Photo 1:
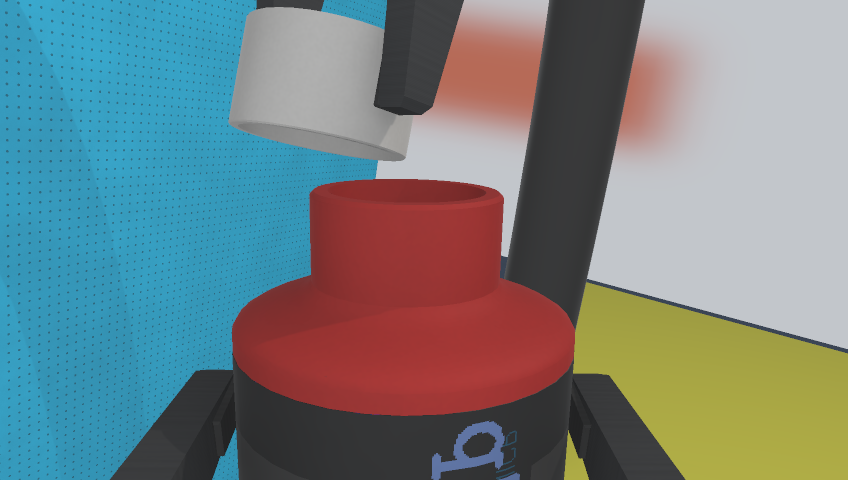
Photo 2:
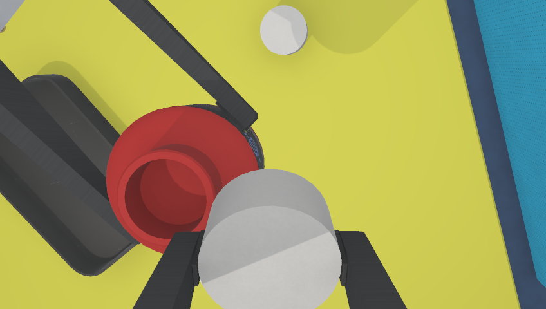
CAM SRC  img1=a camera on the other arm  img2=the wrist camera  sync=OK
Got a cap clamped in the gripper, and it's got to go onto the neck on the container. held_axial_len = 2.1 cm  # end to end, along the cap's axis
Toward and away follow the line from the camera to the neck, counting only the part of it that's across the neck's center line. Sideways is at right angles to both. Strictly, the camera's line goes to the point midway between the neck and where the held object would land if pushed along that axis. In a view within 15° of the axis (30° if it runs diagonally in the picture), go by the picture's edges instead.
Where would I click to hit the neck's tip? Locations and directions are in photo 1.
(407, 190)
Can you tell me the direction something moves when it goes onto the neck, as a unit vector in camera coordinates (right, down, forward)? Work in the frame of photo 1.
[-0.02, 0.97, 0.23]
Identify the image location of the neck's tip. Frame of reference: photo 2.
(165, 199)
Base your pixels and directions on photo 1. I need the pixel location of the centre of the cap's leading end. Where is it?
(319, 143)
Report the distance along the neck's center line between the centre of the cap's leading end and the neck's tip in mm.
5.5 mm
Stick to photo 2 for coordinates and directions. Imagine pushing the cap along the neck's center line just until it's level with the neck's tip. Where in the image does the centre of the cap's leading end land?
(270, 217)
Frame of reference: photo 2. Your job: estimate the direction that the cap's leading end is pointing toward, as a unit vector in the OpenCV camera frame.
[-0.01, -0.40, 0.92]
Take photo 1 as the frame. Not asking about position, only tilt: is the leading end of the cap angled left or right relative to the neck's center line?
left
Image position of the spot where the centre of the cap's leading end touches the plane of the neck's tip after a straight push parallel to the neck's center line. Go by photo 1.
(319, 169)
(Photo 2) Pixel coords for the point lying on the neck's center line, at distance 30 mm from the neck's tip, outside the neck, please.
(129, 231)
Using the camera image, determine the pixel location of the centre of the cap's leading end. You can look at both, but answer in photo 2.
(269, 222)
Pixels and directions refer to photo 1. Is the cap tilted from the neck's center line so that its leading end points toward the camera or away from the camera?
toward
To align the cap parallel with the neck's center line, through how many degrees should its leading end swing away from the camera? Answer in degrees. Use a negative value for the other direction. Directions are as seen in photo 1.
10
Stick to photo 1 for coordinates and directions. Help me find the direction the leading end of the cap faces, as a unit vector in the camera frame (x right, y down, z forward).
[-0.18, 0.98, 0.03]
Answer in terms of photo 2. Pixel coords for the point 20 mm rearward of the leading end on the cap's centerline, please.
(269, 265)
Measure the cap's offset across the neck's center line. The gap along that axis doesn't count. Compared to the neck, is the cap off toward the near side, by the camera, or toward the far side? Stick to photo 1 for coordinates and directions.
Toward the far side, 29.5 mm.
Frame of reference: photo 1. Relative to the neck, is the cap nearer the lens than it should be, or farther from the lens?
Farther
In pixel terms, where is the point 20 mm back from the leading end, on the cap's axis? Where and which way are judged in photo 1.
(336, 47)
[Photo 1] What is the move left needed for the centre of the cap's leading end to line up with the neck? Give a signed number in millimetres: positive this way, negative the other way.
-16.1
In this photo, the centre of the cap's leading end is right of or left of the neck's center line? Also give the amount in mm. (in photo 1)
left, 16.1 mm
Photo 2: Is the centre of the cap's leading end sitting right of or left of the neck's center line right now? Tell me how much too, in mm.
right, 31.7 mm
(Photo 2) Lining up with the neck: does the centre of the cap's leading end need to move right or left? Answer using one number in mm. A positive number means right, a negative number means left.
-31.7
